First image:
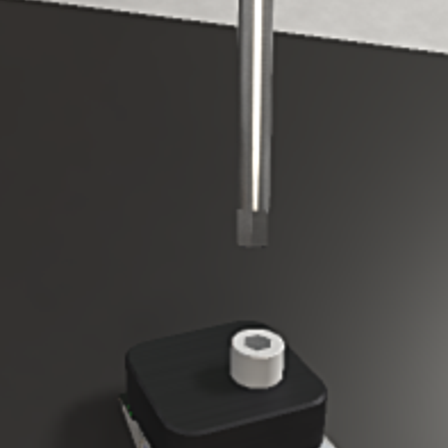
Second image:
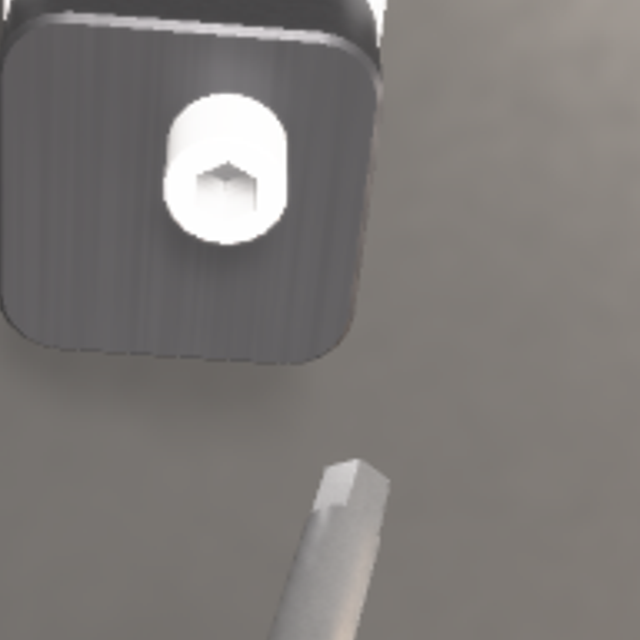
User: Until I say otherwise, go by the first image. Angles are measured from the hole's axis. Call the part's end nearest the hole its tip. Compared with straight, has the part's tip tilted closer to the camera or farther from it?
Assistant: Closer to the camera.
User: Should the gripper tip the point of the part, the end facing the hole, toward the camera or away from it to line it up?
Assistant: Away from it
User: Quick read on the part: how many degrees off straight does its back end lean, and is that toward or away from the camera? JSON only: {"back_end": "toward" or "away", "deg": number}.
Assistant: {"back_end": "away", "deg": 14}
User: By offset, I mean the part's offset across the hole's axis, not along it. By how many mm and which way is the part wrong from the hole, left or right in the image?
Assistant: 2.3 mm left
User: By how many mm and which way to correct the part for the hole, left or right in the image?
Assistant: 2.3 mm right
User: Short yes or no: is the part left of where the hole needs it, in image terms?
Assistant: Yes
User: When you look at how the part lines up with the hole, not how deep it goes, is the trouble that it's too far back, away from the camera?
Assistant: No
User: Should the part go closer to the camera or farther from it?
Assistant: Farther
